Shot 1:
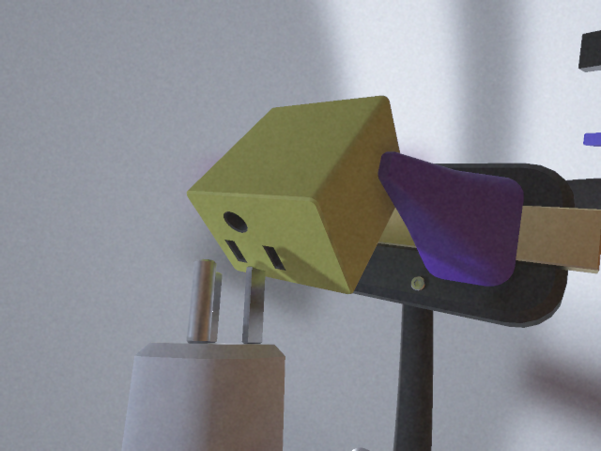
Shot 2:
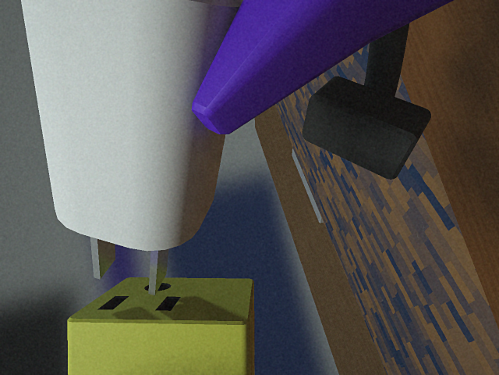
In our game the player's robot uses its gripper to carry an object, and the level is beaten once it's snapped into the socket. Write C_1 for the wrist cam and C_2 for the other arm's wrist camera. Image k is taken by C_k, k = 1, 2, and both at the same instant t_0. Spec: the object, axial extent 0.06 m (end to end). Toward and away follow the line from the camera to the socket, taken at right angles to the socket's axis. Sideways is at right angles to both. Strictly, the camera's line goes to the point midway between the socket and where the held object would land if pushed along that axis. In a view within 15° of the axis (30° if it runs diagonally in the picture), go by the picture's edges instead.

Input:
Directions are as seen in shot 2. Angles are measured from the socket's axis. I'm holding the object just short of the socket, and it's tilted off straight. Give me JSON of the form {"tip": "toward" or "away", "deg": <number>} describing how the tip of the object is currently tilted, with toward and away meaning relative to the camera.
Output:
{"tip": "away", "deg": 35}

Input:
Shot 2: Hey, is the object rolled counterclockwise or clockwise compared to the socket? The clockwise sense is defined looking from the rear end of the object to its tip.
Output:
clockwise

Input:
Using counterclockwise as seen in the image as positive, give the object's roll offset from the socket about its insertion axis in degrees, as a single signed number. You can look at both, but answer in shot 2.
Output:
-4

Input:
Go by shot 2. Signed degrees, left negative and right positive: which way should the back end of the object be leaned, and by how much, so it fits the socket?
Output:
-2°

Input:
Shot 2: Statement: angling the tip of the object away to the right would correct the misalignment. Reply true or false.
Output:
true
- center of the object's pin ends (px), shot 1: [221, 265]
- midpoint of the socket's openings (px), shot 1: [245, 240]
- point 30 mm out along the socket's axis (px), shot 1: [162, 346]
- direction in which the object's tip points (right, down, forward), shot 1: [0.02, -0.96, 0.29]
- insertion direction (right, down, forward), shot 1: [0.47, -0.68, 0.57]
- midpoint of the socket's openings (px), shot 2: [149, 294]
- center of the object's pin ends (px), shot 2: [141, 261]
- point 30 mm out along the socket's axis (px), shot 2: [148, 172]
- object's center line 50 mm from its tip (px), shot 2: [149, 41]
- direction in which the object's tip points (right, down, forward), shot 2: [-0.21, 0.82, 0.54]
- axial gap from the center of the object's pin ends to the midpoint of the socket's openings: 8 mm
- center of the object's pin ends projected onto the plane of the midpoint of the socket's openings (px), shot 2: [141, 295]
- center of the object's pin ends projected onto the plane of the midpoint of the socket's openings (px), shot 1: [241, 240]

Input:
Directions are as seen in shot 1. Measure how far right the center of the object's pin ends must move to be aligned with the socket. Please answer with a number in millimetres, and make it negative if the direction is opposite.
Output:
1

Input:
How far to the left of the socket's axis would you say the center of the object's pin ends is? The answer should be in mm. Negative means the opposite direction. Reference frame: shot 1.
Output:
1
